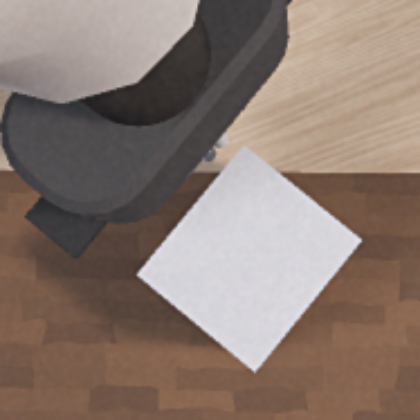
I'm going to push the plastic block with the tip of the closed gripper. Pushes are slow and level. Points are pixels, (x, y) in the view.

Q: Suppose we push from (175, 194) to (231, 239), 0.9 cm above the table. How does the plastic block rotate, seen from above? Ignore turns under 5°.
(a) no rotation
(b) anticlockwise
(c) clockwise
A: a
